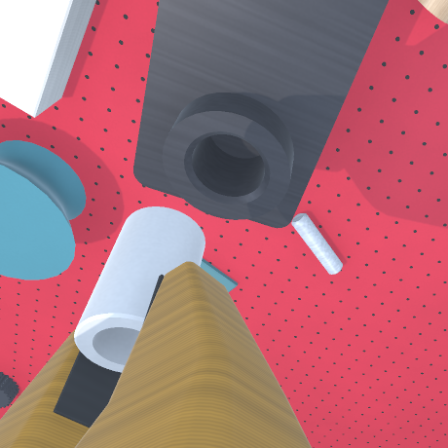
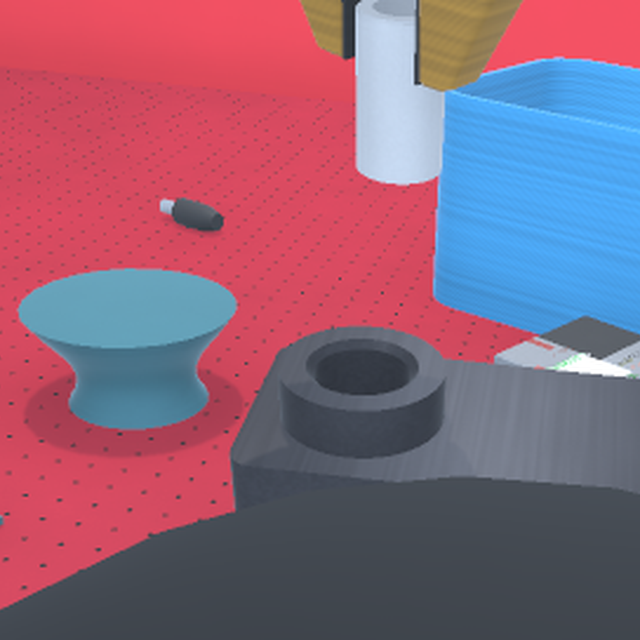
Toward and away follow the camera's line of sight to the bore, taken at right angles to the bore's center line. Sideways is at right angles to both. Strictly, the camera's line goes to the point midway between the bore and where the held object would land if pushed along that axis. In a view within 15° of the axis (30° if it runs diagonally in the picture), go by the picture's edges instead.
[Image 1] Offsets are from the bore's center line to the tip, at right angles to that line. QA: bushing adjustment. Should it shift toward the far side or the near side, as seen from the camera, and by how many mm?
Far side, 5.5 mm
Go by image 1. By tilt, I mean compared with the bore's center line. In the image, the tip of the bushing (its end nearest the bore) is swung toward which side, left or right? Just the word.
left
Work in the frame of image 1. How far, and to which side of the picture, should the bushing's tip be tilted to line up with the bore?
2.5° to the right
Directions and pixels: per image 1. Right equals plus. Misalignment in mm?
-7.9 mm
